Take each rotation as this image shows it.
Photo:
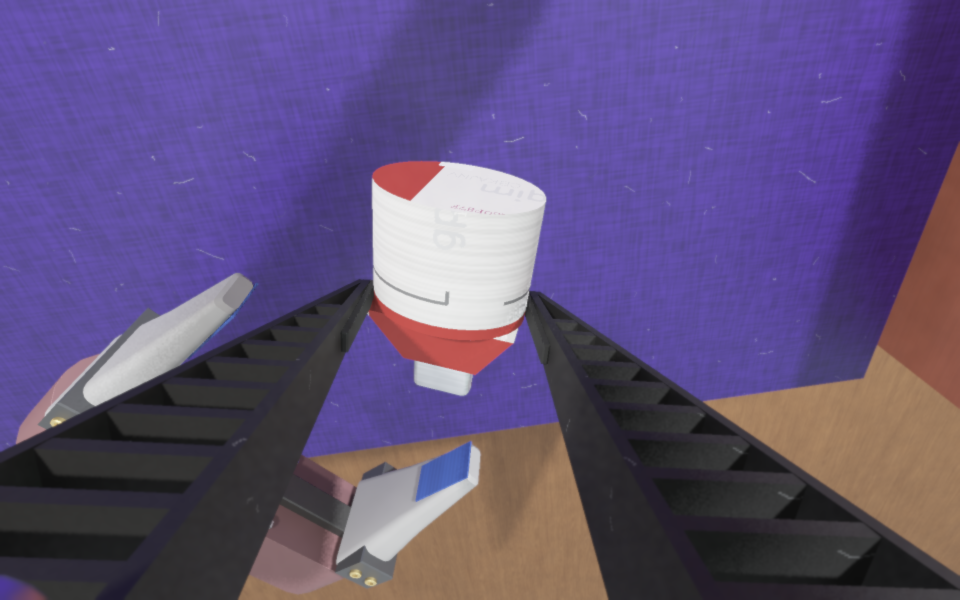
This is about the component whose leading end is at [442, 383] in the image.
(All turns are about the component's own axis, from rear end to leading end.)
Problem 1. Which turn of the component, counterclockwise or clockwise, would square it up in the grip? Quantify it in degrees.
14° counterclockwise
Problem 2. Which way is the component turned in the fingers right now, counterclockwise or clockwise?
clockwise
